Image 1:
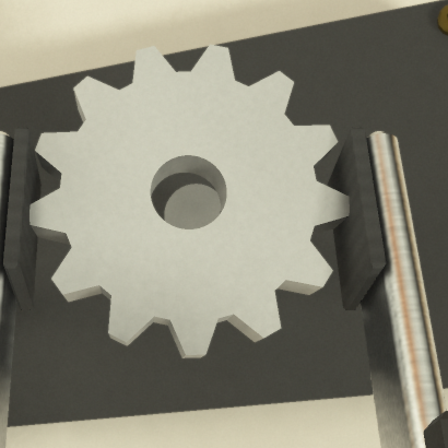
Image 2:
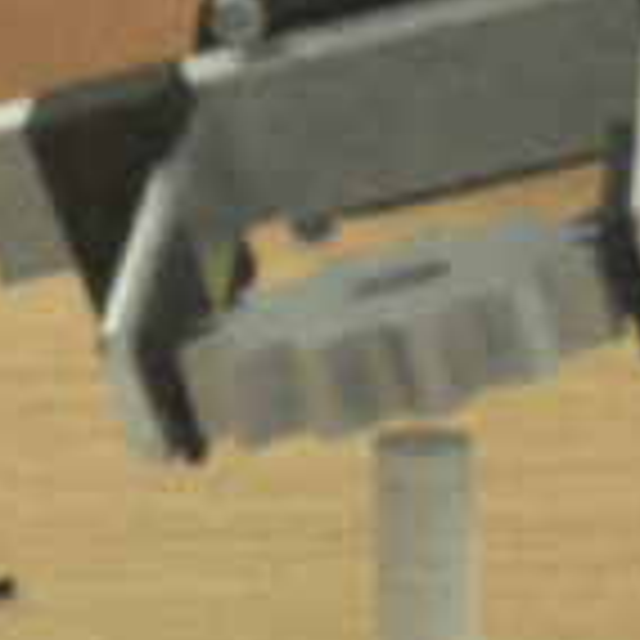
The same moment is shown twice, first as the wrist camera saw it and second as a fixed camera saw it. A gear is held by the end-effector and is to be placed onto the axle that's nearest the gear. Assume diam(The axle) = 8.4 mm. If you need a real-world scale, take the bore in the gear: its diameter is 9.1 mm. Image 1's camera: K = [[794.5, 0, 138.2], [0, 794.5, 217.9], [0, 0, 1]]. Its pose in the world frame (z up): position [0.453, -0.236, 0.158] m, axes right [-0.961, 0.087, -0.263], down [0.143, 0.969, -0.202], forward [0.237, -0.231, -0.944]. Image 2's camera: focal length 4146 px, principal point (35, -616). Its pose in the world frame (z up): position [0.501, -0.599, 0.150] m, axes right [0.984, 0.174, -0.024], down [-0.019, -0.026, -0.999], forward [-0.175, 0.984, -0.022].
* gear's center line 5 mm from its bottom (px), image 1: (187, 197)
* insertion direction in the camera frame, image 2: [0.02, 1.00, 0.02]
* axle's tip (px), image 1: (194, 213)
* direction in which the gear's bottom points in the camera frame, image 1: [0.00, 0.22, 0.98]
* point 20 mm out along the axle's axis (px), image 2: (417, 200)
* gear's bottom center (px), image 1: (185, 206)
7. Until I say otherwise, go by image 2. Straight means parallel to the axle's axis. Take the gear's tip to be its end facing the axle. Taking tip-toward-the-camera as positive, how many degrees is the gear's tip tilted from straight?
2 degrees
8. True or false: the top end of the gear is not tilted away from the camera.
False
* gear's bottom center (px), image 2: (422, 367)
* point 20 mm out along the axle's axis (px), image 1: (159, 176)
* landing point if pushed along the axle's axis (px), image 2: (424, 440)
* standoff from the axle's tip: 6.1 mm
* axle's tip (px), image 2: (423, 441)
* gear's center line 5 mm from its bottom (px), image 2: (405, 309)
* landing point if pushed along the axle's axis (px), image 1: (194, 216)
